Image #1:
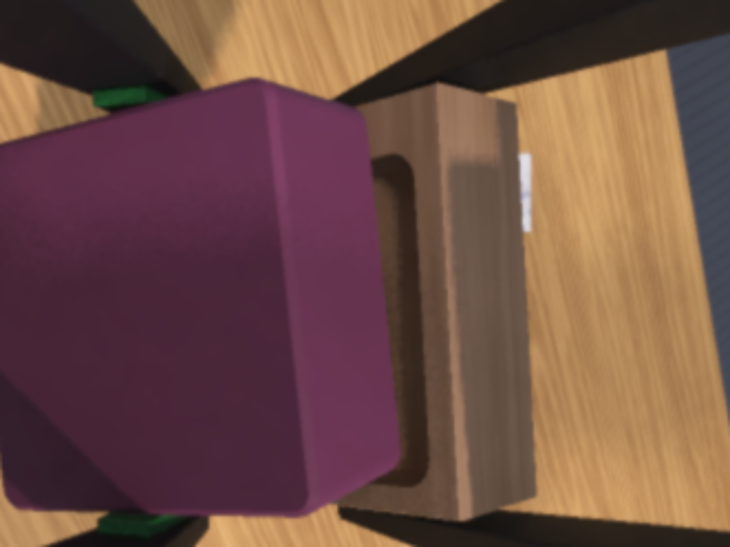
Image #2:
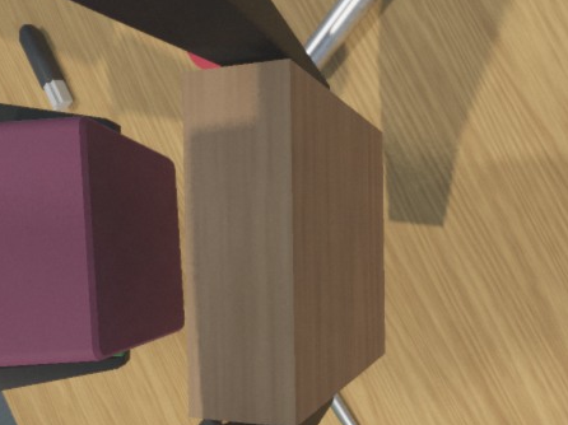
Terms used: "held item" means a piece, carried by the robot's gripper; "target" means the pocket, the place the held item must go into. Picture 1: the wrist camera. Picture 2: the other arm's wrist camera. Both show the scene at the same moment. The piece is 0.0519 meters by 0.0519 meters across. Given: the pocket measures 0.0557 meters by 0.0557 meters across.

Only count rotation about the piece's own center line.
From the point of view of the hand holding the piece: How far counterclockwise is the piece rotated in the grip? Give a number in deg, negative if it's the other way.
5
